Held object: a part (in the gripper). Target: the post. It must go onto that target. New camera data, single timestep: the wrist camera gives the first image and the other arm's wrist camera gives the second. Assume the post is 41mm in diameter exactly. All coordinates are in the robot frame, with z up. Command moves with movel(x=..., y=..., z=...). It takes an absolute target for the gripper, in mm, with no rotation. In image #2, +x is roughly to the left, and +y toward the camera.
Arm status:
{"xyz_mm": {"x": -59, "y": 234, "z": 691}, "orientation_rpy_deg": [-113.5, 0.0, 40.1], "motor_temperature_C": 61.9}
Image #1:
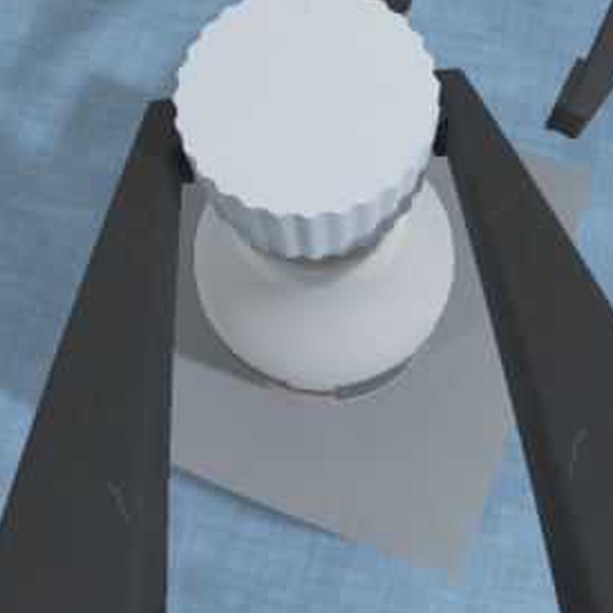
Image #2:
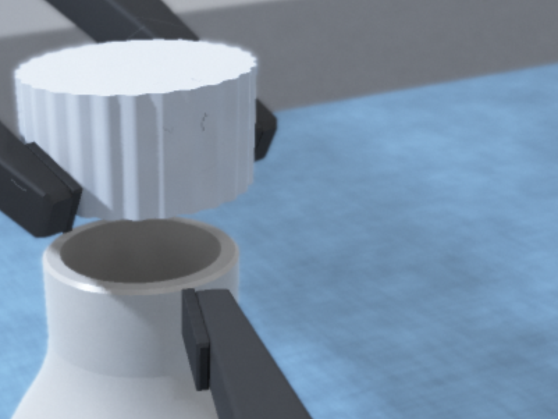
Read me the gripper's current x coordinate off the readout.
-59
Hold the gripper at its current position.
movel(x=-59, y=234, z=691)
